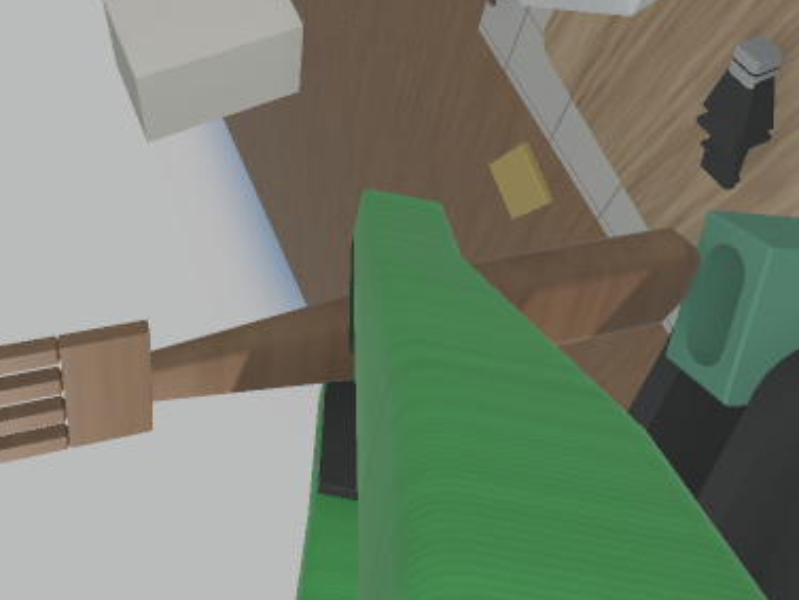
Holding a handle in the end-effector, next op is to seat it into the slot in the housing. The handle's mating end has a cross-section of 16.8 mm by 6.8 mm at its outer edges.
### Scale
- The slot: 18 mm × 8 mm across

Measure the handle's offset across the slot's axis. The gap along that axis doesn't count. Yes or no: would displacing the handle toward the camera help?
Yes
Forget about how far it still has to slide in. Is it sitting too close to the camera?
No
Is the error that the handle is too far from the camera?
Yes
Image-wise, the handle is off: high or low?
High
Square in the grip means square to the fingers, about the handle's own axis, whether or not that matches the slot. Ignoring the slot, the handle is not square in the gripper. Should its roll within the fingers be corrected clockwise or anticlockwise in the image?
Anticlockwise
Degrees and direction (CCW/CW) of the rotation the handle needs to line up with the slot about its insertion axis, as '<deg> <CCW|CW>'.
20 CCW
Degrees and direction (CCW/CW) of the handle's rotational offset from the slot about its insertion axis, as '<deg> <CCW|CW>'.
20 CW
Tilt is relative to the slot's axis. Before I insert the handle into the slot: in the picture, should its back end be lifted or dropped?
Lifted
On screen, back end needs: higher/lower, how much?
Higher, 12°
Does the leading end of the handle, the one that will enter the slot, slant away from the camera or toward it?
toward
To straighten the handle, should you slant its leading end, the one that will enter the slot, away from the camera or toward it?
away
